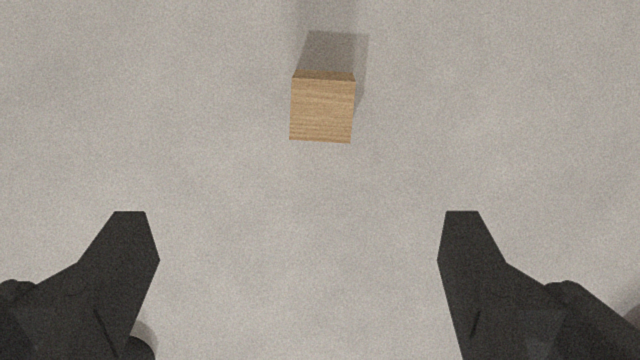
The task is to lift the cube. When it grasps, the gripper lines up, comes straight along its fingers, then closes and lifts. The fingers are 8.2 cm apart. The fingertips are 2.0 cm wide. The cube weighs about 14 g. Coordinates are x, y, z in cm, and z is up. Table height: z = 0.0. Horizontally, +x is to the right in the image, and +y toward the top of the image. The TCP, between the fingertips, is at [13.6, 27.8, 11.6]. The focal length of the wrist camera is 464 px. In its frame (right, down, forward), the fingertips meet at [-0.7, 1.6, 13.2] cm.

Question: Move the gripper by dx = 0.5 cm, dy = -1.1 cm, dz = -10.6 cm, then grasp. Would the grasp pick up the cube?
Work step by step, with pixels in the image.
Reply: Open fingertips: [240, 157] and [403, 156]
Their height above the table: 1.1 cm
Way in: clear.
Between the pads: nothing. They close 0.3 cm to the side of it.
Answer: No

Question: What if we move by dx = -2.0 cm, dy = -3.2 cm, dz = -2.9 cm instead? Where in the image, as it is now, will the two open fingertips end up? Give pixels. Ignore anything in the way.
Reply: [137, 277] and [358, 277]

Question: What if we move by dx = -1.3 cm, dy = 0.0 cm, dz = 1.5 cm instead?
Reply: [84, 263] and [403, 264]
